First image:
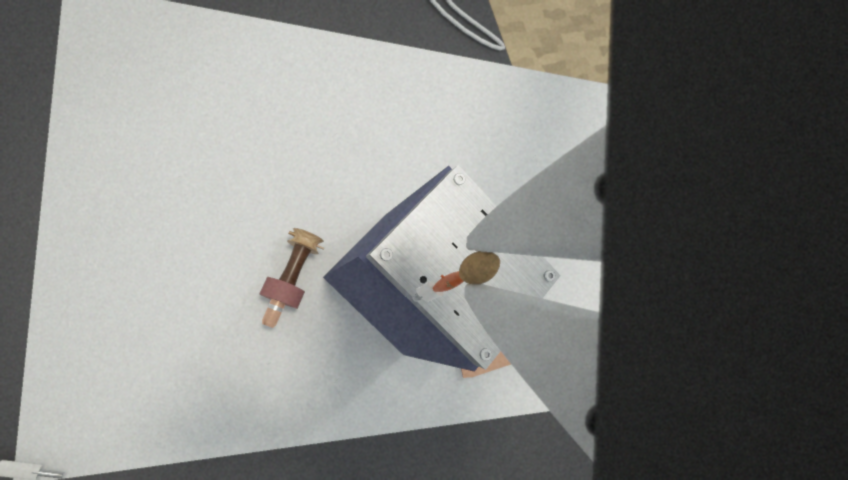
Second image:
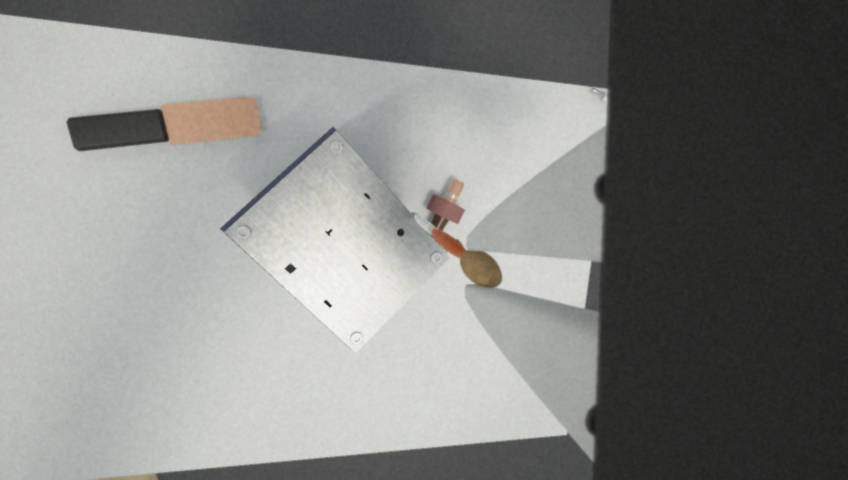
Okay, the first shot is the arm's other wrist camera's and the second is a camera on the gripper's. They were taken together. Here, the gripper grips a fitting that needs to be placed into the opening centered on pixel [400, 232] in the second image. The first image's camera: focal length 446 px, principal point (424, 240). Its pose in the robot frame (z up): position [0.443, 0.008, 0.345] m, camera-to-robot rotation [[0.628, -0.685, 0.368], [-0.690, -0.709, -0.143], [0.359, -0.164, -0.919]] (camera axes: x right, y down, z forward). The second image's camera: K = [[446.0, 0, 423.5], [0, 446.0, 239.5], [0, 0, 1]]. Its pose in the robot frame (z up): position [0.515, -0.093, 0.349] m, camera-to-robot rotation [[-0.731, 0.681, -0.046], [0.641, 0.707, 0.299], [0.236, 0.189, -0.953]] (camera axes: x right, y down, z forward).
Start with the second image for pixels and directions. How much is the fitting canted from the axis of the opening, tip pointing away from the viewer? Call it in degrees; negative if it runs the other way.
-3

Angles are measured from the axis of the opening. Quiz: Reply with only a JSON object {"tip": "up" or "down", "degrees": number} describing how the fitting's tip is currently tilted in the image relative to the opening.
{"tip": "up", "degrees": 8}

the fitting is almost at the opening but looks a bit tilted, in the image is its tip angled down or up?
its tip is angled up.

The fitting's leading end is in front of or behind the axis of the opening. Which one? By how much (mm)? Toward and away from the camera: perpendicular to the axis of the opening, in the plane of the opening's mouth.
behind, 2.3 mm

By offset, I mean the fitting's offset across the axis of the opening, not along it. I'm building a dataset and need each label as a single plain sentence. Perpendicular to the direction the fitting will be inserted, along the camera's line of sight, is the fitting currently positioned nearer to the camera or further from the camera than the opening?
It is positioned further from the camera.

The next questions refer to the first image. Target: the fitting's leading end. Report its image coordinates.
(416, 298)

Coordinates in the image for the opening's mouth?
(423, 279)

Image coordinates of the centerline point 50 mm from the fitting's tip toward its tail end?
(450, 281)

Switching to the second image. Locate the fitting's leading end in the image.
(413, 215)

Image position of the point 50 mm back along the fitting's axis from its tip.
(450, 244)

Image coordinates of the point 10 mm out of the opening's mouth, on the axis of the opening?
(406, 234)

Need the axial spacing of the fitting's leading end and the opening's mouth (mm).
3.1 mm

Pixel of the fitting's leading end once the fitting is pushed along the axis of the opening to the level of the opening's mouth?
(411, 214)

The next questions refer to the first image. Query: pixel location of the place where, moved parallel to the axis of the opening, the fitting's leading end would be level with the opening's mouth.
(414, 297)

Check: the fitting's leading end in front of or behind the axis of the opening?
in front
